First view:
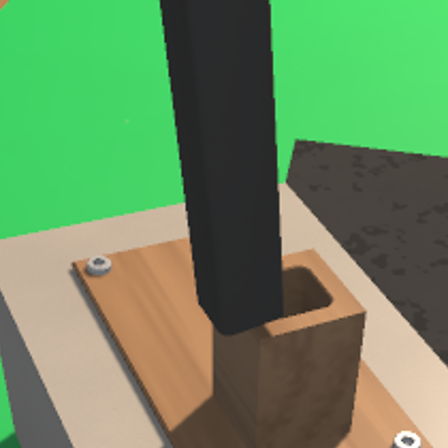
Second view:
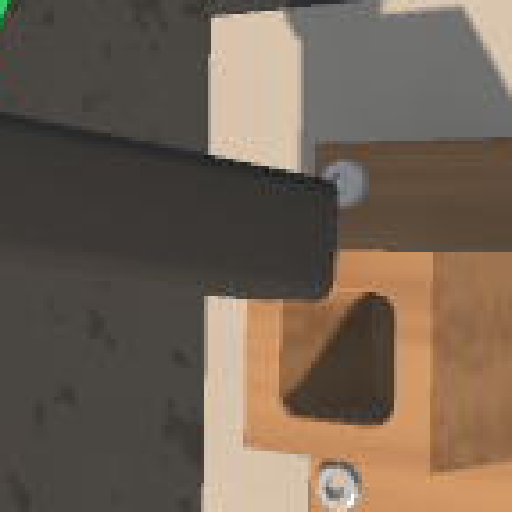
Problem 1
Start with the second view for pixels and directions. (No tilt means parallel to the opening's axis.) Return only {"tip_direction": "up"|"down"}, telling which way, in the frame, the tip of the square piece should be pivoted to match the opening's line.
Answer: {"tip_direction": "up"}
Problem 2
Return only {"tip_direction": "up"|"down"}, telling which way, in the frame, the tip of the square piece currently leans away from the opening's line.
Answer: {"tip_direction": "down"}
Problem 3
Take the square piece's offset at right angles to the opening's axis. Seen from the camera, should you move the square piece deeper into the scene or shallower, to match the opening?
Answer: Shallower
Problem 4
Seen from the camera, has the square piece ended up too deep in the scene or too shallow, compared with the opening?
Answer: Too deep
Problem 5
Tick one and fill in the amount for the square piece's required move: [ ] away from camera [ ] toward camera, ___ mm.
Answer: Toward camera, 3.5 mm
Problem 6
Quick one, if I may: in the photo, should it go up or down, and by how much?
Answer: Down, 12.6 mm
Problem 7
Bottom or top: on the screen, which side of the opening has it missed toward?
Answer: top
